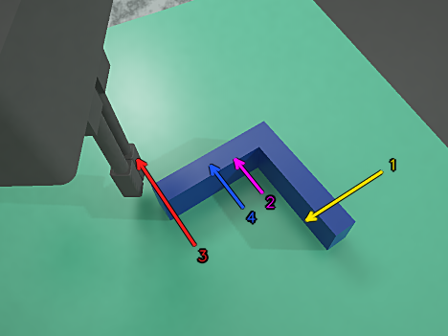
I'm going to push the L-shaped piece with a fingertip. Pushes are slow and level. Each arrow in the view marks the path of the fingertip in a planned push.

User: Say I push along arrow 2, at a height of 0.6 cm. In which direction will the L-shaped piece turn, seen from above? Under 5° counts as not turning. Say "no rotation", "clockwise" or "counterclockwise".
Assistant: no rotation
